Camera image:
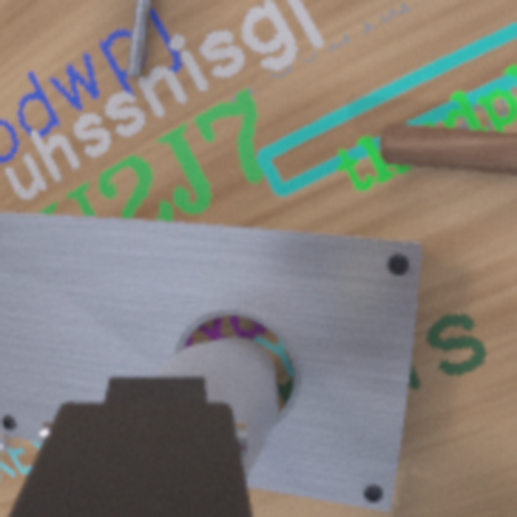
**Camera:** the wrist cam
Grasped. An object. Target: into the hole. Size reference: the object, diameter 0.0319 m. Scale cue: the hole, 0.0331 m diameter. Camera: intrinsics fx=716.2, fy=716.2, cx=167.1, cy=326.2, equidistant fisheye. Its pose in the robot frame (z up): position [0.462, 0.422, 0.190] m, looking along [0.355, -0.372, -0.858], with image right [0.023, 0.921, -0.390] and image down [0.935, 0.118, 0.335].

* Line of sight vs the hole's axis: 30 deg
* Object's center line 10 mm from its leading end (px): (227, 387)

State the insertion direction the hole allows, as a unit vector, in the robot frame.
[0.00, 0.00, -1.00]
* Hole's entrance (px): (235, 373)

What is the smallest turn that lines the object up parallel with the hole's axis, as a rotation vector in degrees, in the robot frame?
[1, 0, 0]
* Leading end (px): (238, 372)
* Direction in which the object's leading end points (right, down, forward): [0.38, -0.34, 0.86]
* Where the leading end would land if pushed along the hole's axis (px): (238, 372)
